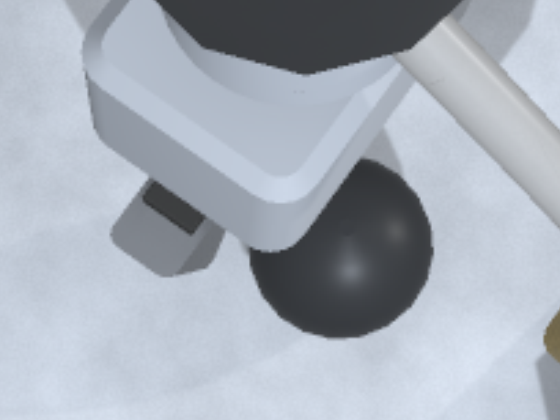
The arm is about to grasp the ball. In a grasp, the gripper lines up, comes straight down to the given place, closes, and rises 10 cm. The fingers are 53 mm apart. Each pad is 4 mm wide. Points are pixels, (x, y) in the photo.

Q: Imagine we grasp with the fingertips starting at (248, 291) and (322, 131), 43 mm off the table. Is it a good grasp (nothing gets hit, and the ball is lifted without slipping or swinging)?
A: No
